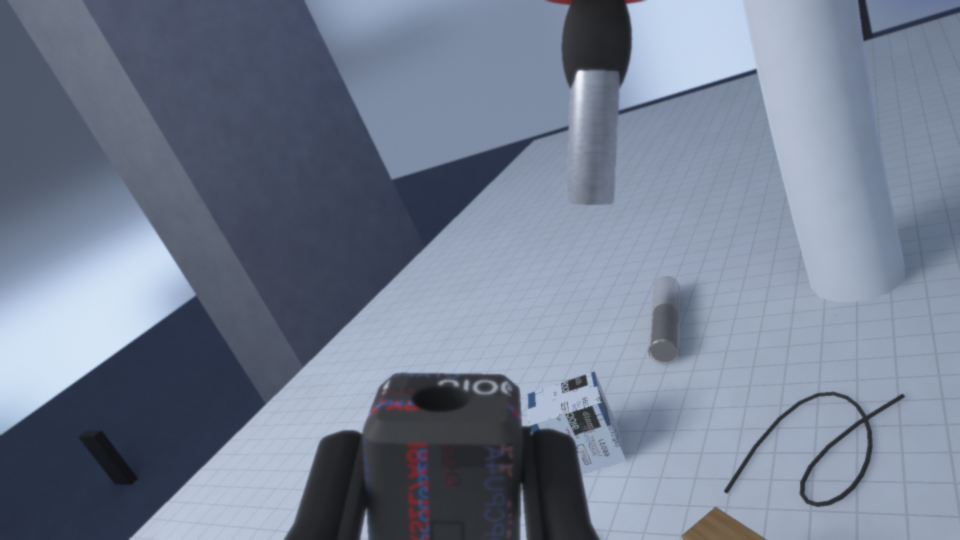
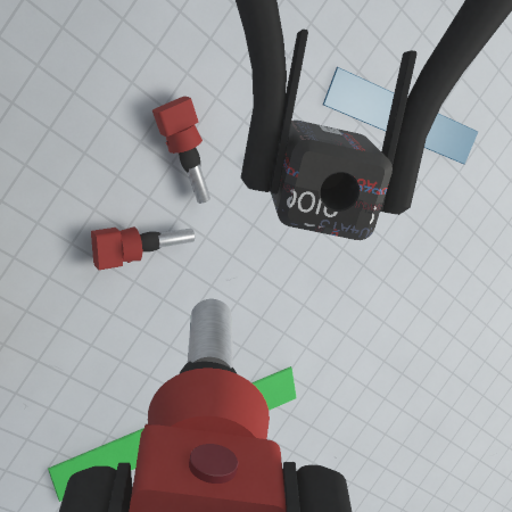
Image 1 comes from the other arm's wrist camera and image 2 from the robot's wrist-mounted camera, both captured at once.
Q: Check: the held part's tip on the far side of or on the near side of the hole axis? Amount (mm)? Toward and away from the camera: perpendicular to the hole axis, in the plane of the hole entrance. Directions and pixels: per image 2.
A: Far side, 9.3 mm
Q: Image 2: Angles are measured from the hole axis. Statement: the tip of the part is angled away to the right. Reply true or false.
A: true
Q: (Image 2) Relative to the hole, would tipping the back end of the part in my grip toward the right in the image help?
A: Yes
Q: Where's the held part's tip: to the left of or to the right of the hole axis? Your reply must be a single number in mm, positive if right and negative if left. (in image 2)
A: -31.7
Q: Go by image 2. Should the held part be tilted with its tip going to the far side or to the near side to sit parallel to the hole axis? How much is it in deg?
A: Far side, 4 degrees
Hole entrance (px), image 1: (441, 397)
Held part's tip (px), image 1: (590, 202)
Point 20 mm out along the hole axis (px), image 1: (438, 266)
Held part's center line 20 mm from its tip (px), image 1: (595, 79)
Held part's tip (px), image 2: (211, 316)
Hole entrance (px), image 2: (339, 191)
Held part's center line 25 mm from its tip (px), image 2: (209, 390)
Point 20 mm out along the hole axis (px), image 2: (356, 219)
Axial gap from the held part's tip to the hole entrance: 24.5 mm
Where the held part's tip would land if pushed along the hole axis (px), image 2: (210, 270)
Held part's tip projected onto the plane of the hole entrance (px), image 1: (583, 338)
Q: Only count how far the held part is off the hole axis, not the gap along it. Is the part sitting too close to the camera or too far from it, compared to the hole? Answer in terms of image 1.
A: Too far
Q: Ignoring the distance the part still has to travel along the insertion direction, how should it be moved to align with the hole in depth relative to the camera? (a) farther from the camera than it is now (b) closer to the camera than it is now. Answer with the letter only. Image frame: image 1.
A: b
